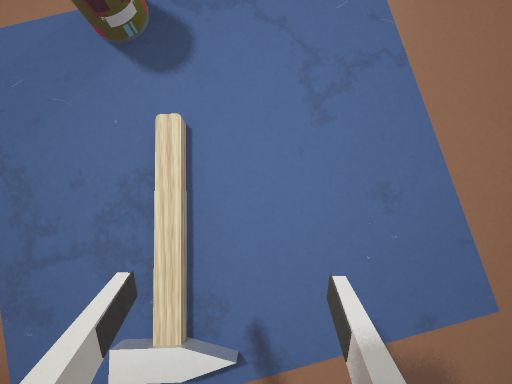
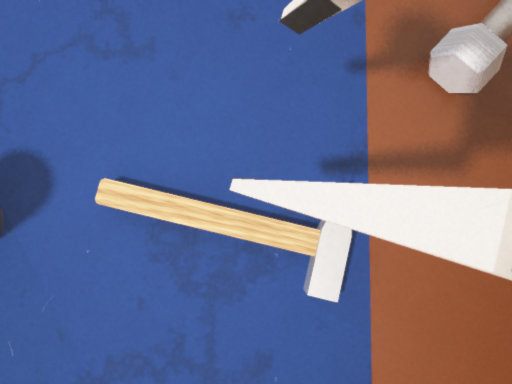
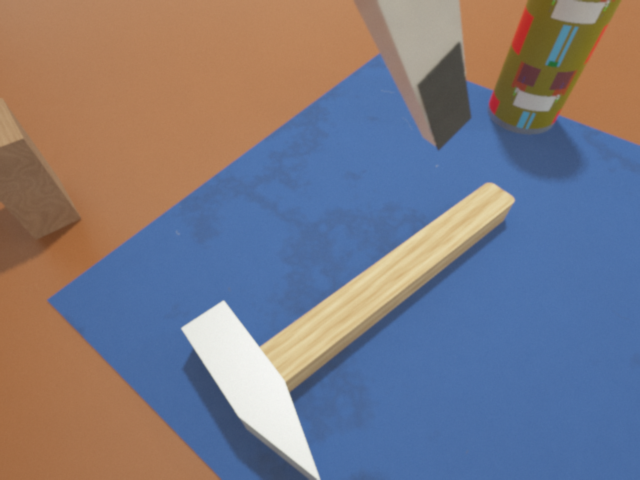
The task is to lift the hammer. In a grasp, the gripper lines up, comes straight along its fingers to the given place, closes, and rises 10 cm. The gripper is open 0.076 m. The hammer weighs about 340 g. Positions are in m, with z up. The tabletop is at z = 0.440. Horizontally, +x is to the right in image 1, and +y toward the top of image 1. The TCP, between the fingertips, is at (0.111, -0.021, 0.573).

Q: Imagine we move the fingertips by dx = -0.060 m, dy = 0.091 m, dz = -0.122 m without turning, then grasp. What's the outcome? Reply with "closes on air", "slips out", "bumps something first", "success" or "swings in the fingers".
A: swings in the fingers
